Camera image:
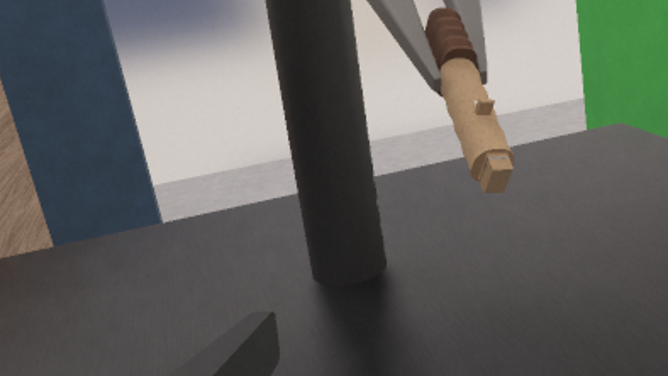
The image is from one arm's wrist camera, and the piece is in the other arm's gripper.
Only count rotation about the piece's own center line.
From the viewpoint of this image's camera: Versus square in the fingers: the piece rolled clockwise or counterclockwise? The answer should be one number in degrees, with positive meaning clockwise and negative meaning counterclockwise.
12
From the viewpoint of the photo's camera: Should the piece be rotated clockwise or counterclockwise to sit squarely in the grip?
counterclockwise
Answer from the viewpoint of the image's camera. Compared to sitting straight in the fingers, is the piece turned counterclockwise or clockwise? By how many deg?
12 deg clockwise
